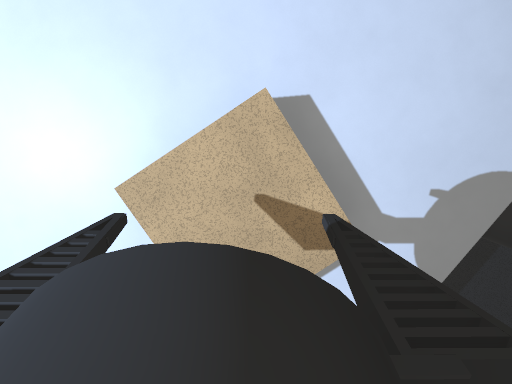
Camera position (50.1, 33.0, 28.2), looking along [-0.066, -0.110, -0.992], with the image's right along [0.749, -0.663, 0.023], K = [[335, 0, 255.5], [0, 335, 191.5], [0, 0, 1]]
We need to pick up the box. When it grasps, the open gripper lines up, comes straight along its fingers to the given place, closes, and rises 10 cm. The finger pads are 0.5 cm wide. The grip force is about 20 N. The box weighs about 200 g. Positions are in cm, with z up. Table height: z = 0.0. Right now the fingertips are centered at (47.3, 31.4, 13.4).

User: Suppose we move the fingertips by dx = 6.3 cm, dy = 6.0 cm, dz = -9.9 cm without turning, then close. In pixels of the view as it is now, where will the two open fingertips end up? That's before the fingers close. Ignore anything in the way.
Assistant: (182, 69) and (305, 71)

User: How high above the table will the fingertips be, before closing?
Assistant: 3.5 cm

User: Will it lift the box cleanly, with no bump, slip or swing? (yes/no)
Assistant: no
